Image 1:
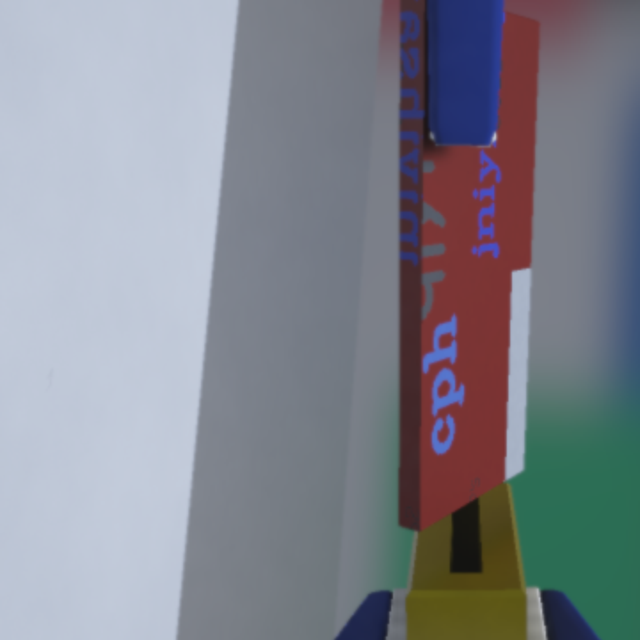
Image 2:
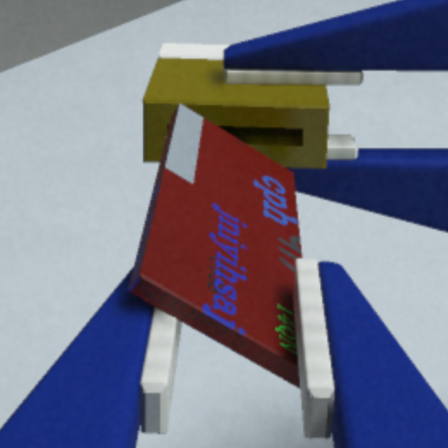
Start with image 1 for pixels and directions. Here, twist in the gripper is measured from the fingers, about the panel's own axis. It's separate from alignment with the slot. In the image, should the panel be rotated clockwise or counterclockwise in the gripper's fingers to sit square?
counterclockwise

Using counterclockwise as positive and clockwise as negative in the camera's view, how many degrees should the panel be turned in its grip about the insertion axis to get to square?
+32°

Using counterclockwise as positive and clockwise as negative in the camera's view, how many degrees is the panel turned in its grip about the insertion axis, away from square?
-32°

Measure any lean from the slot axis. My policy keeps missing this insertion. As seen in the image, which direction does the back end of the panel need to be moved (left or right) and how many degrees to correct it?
Left, 2 degrees

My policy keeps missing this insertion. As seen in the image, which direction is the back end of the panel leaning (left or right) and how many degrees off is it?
Right, 2 degrees

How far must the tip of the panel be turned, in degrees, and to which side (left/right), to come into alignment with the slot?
2 degrees, right

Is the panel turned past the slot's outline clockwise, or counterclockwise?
clockwise

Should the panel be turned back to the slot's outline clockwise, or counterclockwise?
counterclockwise
